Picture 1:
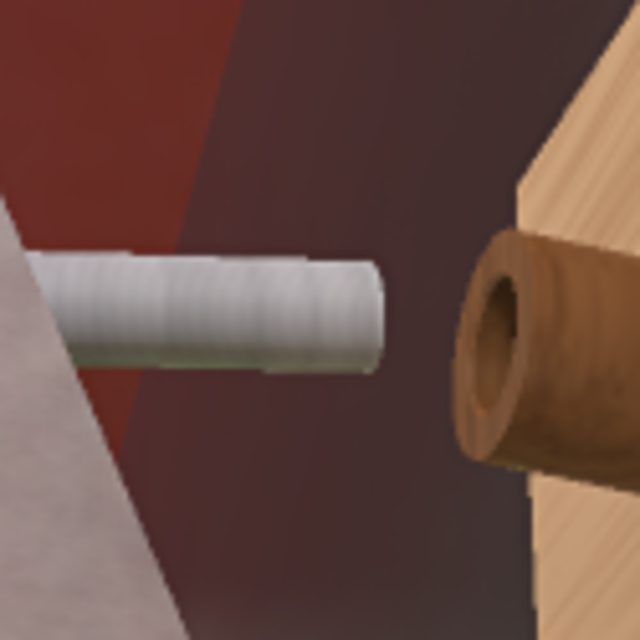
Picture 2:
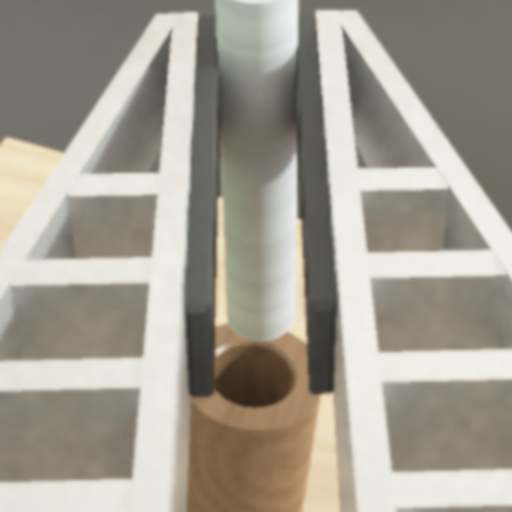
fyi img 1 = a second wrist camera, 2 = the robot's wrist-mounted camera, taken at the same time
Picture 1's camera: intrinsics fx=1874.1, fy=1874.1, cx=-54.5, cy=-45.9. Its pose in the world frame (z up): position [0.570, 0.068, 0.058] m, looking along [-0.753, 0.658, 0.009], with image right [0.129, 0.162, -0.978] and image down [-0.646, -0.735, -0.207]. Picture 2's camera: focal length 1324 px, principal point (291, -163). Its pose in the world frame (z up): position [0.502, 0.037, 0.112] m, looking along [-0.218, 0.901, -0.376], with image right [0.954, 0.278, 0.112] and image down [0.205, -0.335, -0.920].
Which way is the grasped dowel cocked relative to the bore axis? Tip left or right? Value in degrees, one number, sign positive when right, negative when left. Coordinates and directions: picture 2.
6

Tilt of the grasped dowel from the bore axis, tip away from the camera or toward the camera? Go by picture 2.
Away
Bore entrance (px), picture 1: (490, 342)
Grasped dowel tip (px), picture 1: (368, 316)
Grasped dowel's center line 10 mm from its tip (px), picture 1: (185, 311)
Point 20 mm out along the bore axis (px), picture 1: (128, 265)
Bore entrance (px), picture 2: (251, 372)
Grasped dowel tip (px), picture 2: (260, 312)
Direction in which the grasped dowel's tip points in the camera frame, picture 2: [0.00, 0.86, 0.51]
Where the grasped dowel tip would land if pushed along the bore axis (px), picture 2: (252, 373)
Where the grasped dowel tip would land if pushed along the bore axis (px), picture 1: (491, 342)

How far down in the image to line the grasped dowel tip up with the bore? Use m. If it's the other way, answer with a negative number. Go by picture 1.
0.000
